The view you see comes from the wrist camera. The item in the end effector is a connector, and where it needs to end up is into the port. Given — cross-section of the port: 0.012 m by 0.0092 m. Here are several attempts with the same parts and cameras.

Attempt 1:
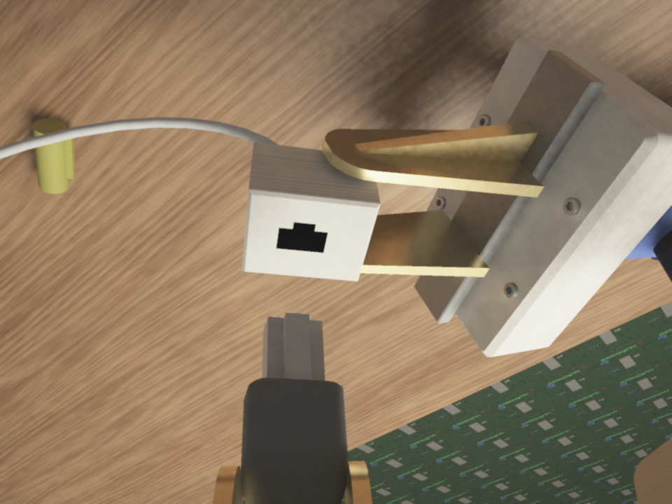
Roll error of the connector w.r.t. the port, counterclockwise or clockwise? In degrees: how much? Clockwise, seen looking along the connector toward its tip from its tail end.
4.2 deg clockwise

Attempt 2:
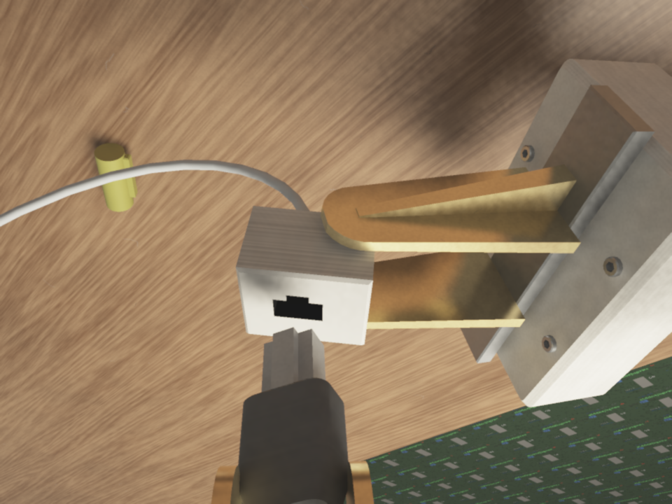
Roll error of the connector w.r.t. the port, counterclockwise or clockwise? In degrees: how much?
24.8 deg counterclockwise

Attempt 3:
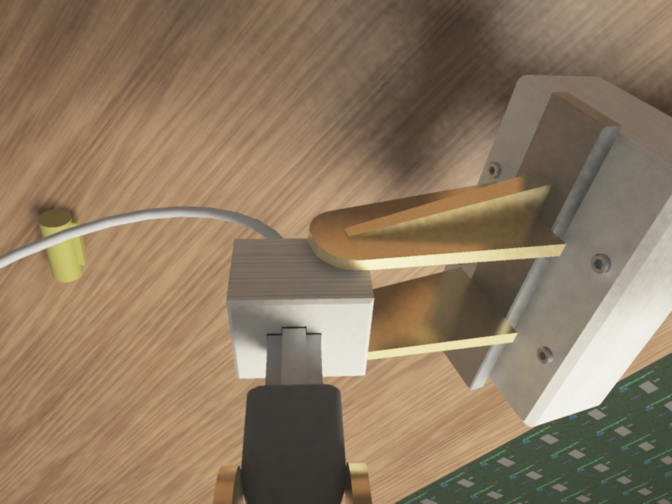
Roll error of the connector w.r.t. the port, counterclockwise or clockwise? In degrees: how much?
0.0 deg

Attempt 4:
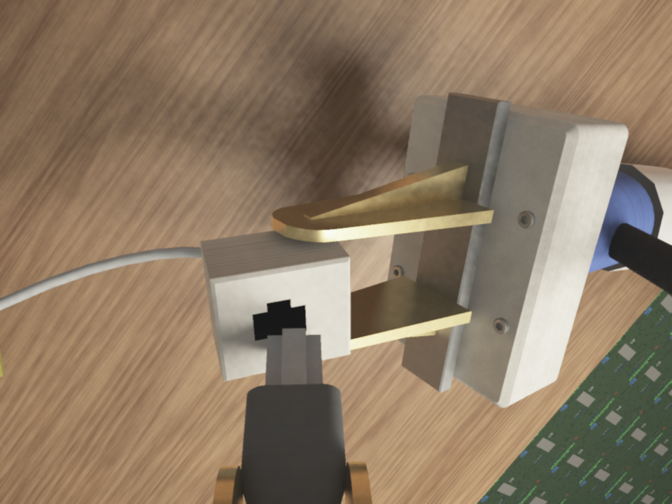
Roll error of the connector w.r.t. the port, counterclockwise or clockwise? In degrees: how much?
0.0 deg

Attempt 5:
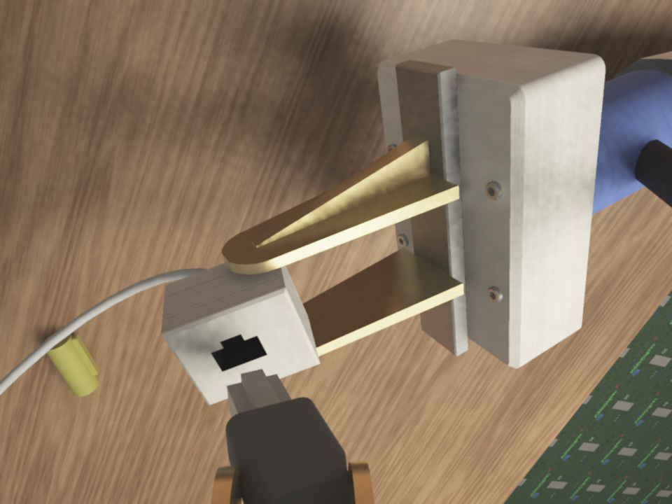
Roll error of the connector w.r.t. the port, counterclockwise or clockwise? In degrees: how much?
19.5 deg clockwise

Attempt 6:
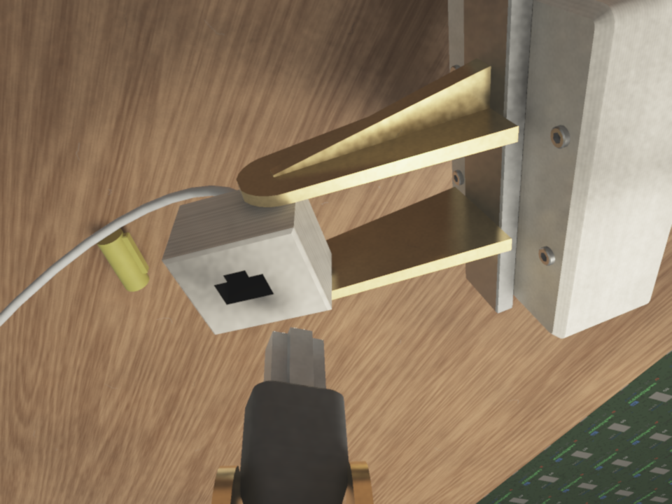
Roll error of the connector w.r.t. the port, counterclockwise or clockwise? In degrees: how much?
36.0 deg clockwise

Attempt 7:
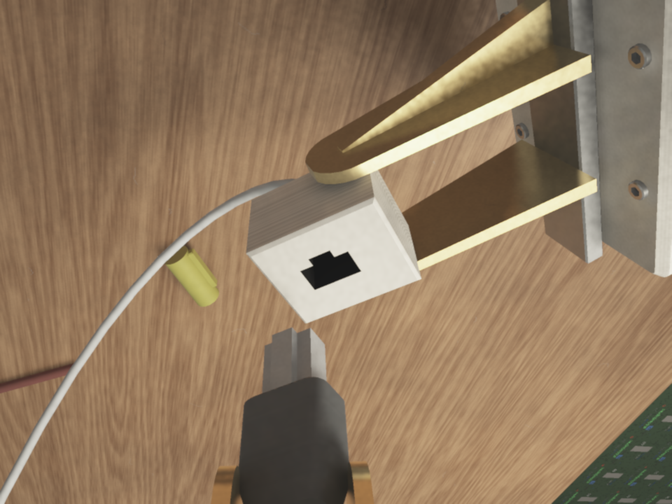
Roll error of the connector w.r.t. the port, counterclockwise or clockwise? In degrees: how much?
0.4 deg counterclockwise

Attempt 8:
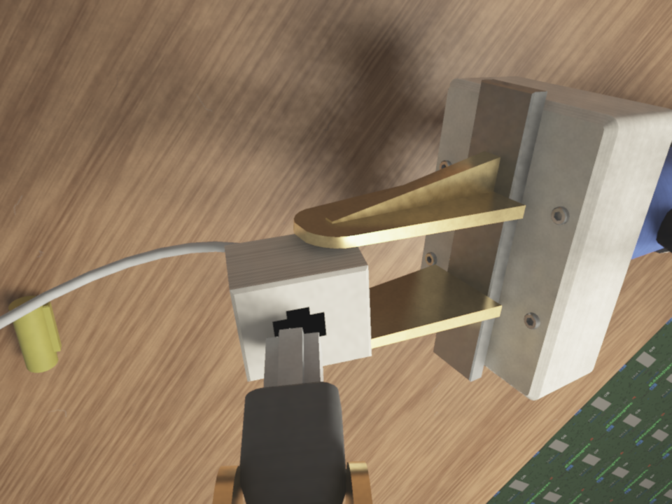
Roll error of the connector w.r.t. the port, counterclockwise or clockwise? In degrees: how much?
3.7 deg counterclockwise
